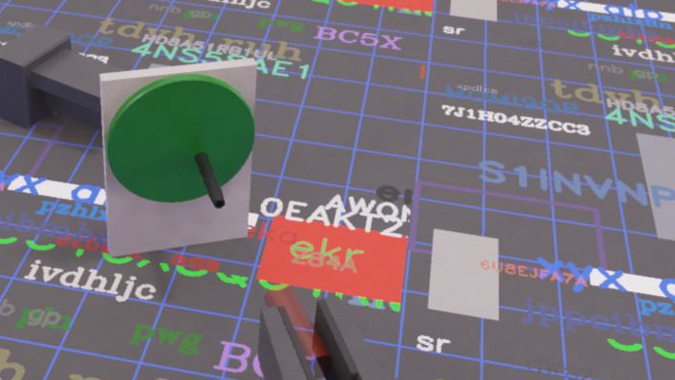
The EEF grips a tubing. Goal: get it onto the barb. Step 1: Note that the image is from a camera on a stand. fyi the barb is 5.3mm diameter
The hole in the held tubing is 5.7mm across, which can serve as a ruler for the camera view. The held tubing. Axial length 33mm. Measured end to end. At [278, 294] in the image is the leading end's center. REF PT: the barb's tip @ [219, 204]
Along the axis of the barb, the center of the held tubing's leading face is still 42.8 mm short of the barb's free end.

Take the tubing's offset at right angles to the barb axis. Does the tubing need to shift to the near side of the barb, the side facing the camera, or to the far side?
near
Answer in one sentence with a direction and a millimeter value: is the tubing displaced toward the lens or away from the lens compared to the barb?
It is displaced 8.8 mm away from the lens.
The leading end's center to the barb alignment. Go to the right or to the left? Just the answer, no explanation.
left
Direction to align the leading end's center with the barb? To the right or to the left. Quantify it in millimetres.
6.8 mm left
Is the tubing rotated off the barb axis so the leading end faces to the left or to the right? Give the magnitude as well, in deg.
5° left
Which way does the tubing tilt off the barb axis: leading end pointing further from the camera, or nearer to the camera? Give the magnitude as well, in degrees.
1° nearer
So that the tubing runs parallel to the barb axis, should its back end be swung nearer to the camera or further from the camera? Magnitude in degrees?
1° nearer
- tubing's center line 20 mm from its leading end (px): [301, 336]
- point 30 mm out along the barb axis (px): [241, 259]
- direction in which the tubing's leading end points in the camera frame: [-0.35, -0.55, 0.76]
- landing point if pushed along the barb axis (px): [244, 213]
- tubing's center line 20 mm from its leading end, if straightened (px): [296, 338]
